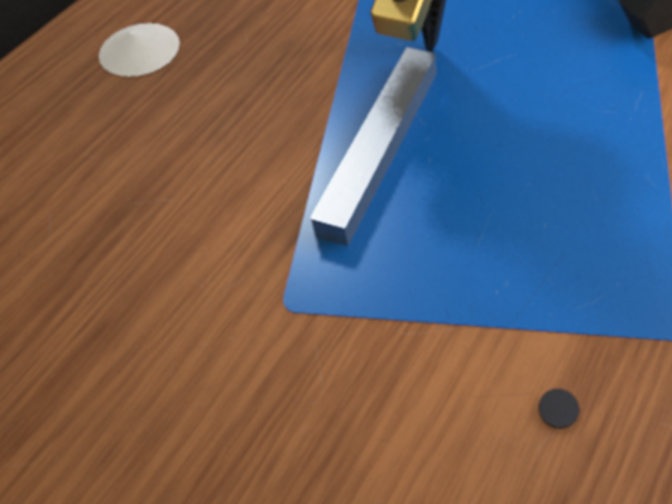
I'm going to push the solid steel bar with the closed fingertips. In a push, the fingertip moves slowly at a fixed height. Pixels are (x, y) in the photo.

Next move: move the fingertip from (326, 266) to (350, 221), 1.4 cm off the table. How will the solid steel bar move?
It slides along with almost no turn.
